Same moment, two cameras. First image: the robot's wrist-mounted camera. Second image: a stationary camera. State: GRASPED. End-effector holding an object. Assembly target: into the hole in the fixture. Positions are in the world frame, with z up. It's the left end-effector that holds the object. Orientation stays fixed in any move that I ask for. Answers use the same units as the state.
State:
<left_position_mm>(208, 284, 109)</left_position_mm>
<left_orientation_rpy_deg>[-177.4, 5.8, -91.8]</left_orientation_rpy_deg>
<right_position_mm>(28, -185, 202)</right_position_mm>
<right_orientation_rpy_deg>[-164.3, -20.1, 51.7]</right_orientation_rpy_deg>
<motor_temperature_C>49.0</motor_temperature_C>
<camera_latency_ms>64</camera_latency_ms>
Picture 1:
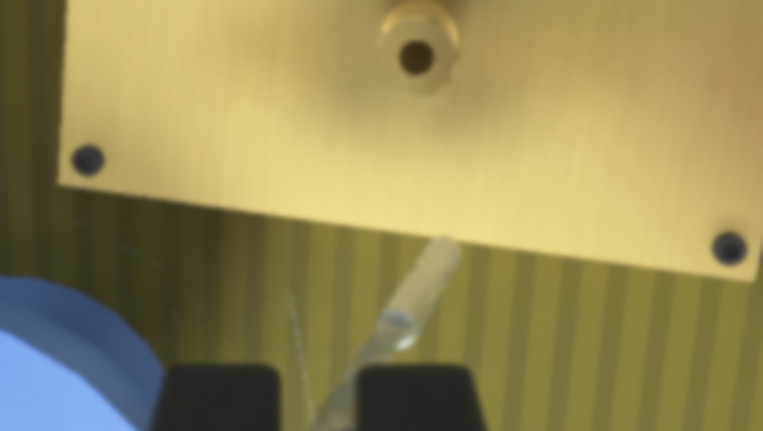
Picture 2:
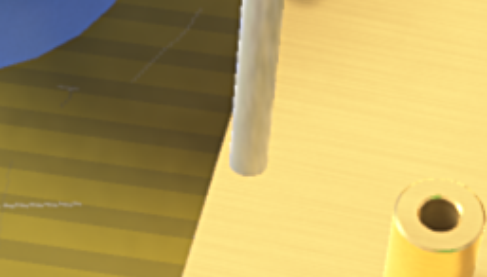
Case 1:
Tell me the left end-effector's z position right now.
109 mm
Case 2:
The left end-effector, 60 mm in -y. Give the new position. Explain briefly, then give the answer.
Now at (208, 284, 109)
Move by (0, -60, 0)
x: 208 + 0 = 208
y: 284 - 60 = 224
z: 109 + 0 = 109
So: (208, 224, 109)
